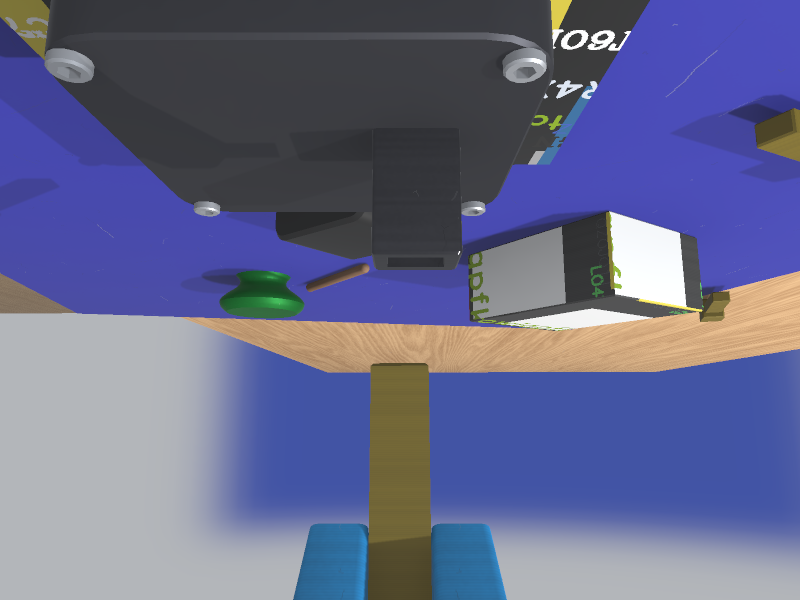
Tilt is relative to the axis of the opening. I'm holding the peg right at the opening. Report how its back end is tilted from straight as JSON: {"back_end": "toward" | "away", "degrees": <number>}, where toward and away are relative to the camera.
{"back_end": "toward", "degrees": 4.3}
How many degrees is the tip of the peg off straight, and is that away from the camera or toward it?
4.3°, away from the camera
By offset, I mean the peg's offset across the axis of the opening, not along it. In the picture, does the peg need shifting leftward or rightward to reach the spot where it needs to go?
It needs shifting rightward.
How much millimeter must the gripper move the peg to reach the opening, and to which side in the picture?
3.0 mm to the right
